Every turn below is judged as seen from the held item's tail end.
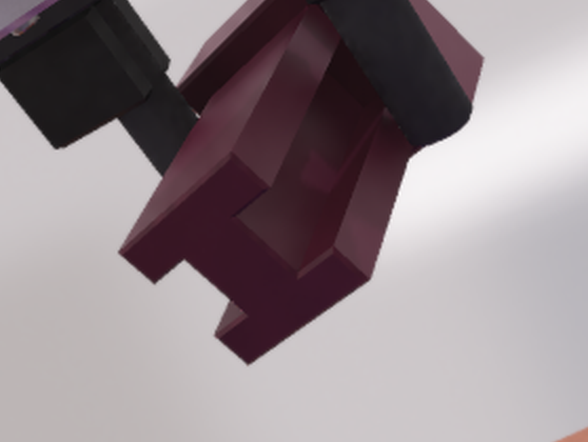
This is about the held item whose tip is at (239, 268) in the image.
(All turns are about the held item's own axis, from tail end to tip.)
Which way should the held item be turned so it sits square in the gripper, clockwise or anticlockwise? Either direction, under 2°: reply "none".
anticlockwise
